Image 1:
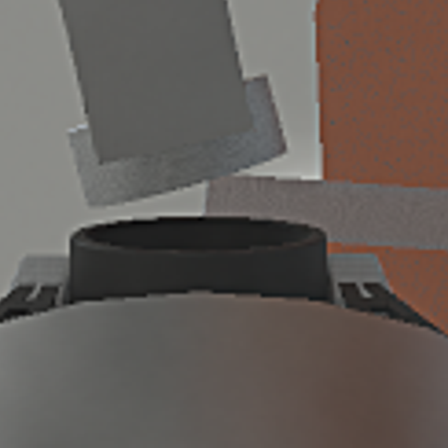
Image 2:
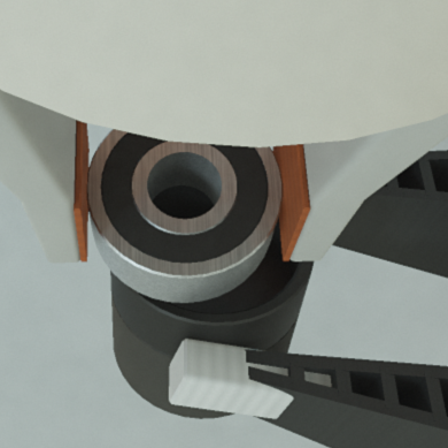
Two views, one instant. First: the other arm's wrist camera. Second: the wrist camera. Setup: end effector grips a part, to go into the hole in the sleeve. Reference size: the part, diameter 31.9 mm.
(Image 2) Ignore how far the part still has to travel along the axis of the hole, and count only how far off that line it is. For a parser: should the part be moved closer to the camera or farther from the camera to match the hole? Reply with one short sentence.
It should be moved farther from the camera.
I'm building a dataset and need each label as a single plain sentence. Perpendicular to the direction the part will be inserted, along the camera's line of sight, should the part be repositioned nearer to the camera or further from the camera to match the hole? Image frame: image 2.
It should be repositioned further from the camera.
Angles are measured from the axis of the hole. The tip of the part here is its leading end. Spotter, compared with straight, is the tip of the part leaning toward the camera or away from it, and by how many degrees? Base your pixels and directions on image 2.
Away from the camera, 15.4°
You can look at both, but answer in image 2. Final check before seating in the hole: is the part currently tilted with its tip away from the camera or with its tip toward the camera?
It is tilted with its tip 15.4° away from the camera.
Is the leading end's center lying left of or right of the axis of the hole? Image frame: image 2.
left
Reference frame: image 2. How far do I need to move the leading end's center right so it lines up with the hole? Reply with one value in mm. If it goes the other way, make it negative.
5.8
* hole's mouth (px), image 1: (198, 232)
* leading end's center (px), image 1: (187, 178)
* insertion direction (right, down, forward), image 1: [0.01, 1.00, 0.03]
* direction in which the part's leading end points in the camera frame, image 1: [0.27, 0.96, 0.02]
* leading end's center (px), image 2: (181, 216)
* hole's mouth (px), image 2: (212, 237)
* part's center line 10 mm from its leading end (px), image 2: (183, 190)
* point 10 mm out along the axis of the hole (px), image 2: (216, 201)
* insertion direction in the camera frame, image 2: [-0.01, 0.60, 0.80]
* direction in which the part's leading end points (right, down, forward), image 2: [0.02, 0.36, 0.93]
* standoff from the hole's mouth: 7.5 mm
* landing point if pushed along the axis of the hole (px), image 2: (180, 243)
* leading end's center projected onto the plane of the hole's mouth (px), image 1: (188, 226)
